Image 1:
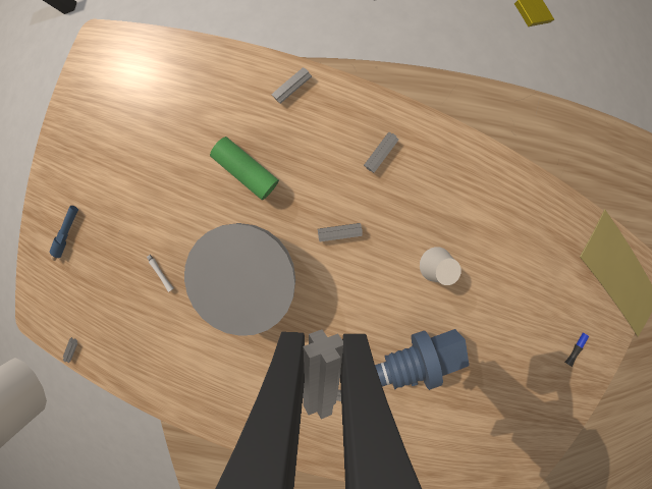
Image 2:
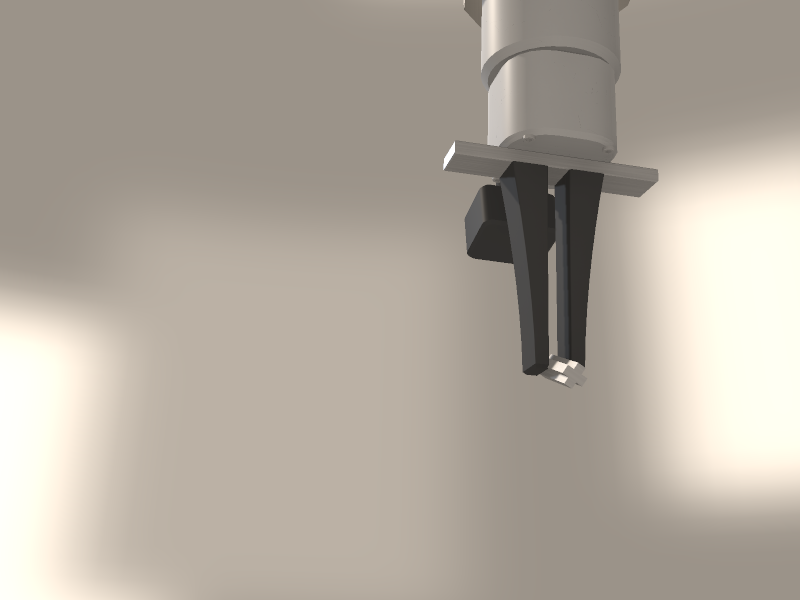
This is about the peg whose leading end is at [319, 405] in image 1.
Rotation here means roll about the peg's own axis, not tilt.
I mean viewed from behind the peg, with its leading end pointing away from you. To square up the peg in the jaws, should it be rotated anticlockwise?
No

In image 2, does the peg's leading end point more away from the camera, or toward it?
Toward
